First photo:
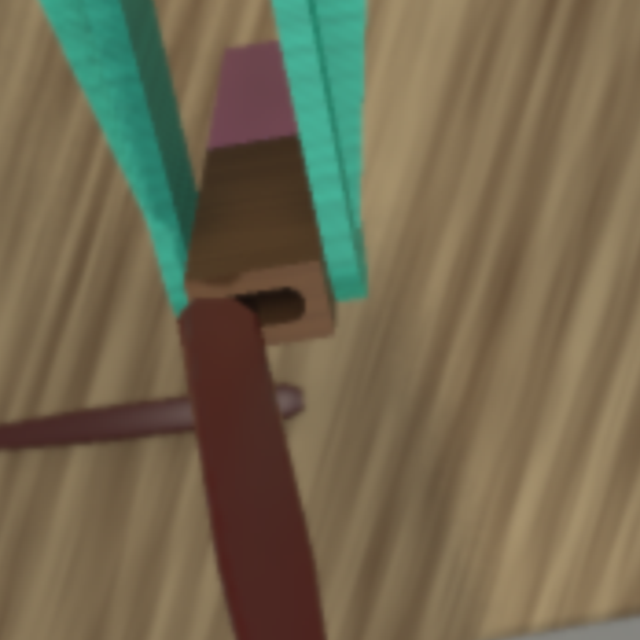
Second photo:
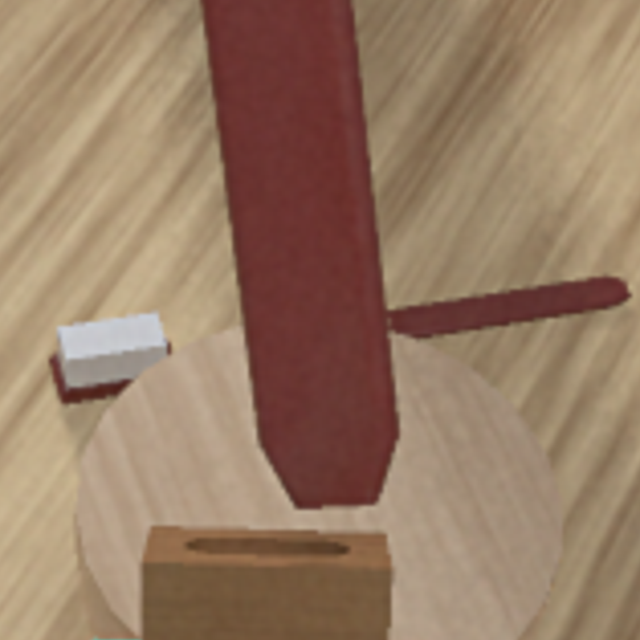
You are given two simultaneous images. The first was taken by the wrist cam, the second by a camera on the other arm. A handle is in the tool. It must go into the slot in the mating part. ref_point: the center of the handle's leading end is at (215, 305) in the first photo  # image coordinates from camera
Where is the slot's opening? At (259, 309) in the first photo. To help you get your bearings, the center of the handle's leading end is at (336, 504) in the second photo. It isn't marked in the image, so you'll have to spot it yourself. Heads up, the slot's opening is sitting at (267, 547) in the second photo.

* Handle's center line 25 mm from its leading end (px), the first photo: (237, 417)
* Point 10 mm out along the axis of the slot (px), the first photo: (255, 353)
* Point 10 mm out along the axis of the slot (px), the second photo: (272, 385)
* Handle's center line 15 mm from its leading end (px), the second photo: (306, 251)
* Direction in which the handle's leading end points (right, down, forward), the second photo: [0.12, 0.94, 0.31]
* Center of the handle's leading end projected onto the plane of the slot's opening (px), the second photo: (334, 561)
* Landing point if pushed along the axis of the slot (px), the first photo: (217, 290)
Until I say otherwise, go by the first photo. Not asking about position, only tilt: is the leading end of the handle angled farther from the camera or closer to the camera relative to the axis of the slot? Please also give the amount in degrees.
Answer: 2.6° farther
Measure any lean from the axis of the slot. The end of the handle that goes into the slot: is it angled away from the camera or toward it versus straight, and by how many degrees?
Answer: Away from the camera, 2.6°
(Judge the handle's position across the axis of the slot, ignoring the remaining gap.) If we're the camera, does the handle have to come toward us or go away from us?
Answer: away from us
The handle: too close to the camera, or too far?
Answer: Too close
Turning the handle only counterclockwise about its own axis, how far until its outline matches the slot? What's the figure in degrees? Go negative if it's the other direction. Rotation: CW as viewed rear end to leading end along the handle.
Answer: +16.8
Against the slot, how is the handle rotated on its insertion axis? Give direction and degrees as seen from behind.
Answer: Clockwise 16.8°
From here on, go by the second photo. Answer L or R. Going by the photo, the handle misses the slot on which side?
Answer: R
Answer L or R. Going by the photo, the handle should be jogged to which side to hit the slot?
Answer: L
